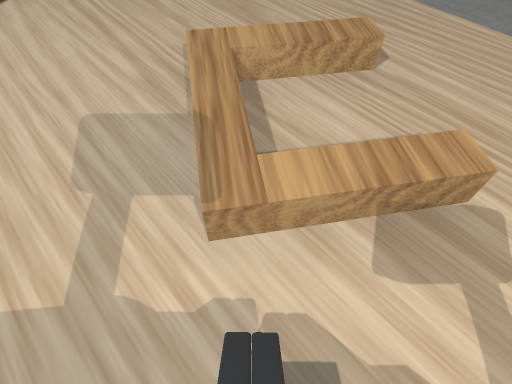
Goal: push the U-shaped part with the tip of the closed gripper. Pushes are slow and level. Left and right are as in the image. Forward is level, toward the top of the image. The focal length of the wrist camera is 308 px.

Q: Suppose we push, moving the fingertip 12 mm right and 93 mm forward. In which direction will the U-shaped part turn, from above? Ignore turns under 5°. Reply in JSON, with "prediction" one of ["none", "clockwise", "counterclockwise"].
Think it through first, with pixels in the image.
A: The push goes from (251, 351) to (275, 157).
In the image, it goes mostly up.
The center of mass is at (284, 106). Projected to the push's height, it's at (285, 97).
The push's line passes through the center of mass.
Pushing up, through the center of mass, slides it with almost no turn.
Answer: {"prediction": "none"}

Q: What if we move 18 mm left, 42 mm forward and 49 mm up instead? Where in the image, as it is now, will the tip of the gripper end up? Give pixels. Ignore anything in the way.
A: (192, 169)

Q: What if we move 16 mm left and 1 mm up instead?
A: (204, 351)

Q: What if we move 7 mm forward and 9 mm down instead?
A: (251, 336)

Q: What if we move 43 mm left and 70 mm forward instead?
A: (164, 191)
